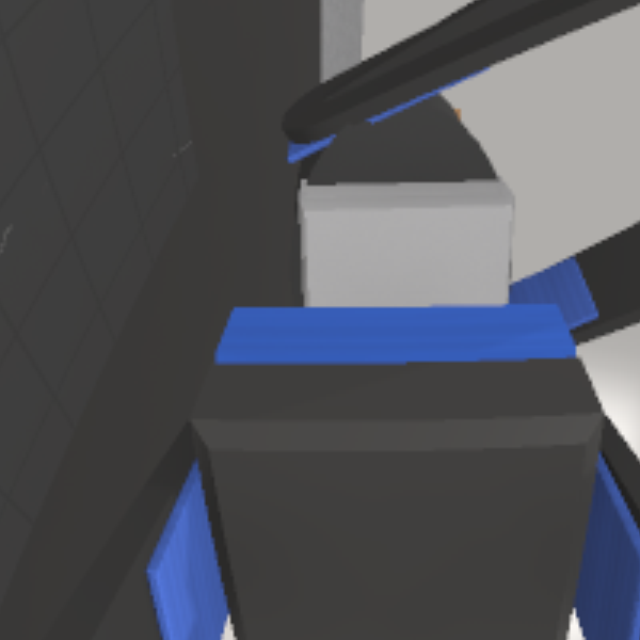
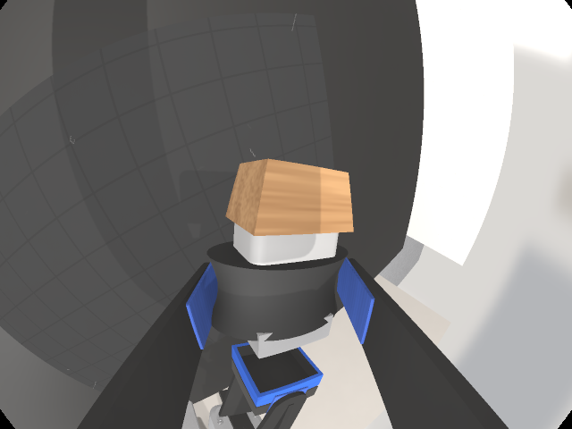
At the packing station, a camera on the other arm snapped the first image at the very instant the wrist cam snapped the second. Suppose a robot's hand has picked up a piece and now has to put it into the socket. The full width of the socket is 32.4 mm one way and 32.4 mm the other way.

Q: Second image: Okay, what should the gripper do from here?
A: Swing the piece's back end 3° right and 4° closer to the camera, pivoting on its leading end. Move the piece 3 mm right and 4 mm farther from the camera. Then slide it straight in.
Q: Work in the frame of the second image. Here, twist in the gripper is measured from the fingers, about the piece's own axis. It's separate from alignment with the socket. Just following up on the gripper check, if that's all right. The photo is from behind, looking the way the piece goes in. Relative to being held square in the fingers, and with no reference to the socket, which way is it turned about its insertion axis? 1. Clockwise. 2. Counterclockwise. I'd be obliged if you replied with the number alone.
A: 2
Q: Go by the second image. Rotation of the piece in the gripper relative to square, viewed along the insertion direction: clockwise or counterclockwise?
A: Counterclockwise
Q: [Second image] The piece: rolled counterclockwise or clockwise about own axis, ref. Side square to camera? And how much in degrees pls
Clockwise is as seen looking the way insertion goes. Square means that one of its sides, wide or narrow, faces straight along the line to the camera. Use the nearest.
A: counterclockwise, 31°
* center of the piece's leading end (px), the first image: (408, 302)
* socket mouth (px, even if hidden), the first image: (397, 439)
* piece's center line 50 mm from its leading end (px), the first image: (383, 195)
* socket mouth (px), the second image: (276, 361)
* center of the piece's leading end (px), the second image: (276, 327)
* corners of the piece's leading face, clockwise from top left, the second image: (232, 315), (289, 305), (325, 337), (259, 358)
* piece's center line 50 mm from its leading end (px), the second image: (287, 214)
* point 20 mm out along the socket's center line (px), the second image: (281, 336)
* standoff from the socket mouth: 29 mm
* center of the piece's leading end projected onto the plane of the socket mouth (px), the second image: (269, 366)
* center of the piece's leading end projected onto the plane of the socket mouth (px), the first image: (414, 407)
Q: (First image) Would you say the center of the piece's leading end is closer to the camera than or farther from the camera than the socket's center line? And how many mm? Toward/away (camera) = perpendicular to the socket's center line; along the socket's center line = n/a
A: closer, 5 mm
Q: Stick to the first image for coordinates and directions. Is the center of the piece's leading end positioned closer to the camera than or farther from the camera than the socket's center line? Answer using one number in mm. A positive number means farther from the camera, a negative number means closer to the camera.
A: -5
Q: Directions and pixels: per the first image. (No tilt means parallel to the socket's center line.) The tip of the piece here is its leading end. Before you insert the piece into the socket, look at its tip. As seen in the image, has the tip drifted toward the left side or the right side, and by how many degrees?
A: The right side, 5 degrees
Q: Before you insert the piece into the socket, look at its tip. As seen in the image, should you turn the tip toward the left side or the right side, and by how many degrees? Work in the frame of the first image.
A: The left side, 5 degrees
